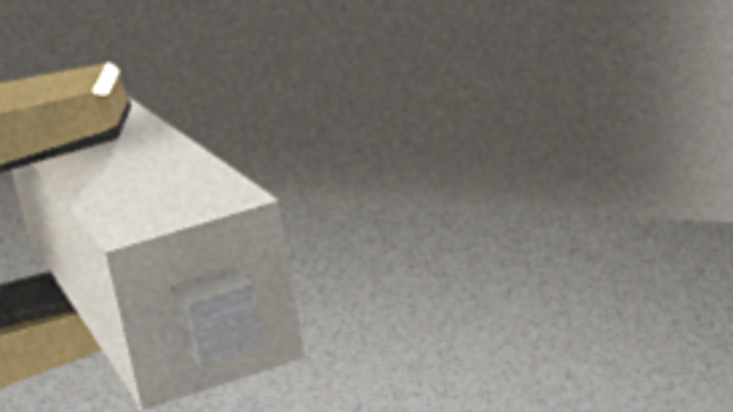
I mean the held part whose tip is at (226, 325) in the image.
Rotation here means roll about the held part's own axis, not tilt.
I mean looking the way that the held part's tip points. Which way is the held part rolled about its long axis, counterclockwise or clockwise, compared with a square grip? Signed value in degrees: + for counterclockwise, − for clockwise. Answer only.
7
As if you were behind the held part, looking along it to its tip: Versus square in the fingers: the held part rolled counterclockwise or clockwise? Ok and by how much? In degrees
counterclockwise, 7 degrees
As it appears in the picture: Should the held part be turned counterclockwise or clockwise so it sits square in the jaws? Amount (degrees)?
counterclockwise, 7 degrees
